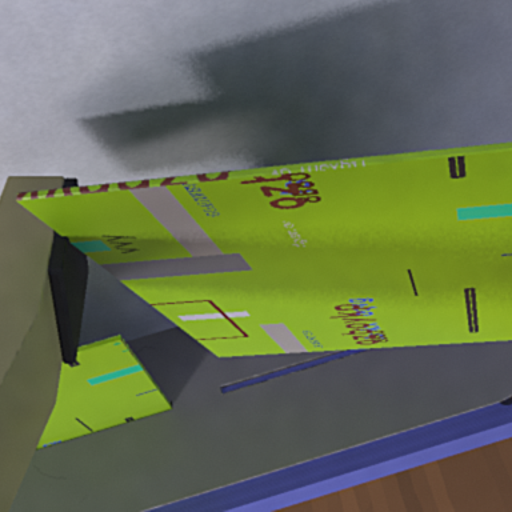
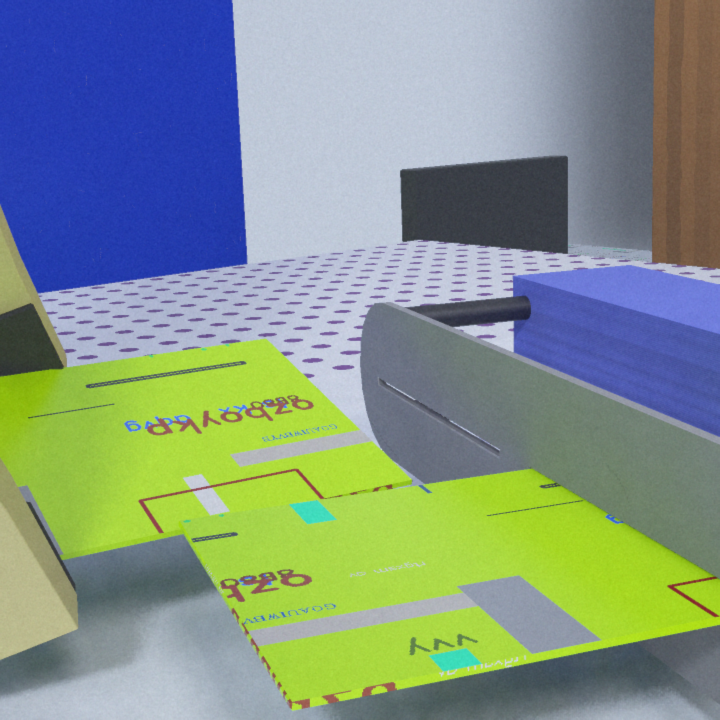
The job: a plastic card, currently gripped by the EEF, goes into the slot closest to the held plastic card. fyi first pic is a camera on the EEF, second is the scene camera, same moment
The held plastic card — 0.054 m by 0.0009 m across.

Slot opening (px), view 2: (431, 413)
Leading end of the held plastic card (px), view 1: (366, 346)
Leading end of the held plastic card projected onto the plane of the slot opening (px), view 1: (362, 368)
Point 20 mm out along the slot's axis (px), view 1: (357, 322)
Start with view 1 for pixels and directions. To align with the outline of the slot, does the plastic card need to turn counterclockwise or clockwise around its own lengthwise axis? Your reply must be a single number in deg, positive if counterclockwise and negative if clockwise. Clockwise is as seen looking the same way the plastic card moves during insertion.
+15
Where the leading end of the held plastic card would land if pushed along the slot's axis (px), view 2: (430, 392)
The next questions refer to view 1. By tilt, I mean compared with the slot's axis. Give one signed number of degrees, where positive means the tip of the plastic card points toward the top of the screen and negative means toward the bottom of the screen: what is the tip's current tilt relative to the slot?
2
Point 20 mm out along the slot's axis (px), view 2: (321, 427)
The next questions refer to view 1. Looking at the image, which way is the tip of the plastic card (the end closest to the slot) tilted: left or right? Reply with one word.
right
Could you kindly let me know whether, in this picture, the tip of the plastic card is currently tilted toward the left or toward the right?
The tip is tilted toward the right.
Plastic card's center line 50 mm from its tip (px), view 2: (36, 455)
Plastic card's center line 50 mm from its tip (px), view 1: (321, 269)
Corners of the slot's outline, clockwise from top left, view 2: (379, 379), (495, 448), (495, 455), (380, 385)
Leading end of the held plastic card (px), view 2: (332, 403)
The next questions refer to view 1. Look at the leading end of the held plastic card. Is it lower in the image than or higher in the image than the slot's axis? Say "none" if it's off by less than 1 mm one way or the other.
Lower
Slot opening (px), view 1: (354, 349)
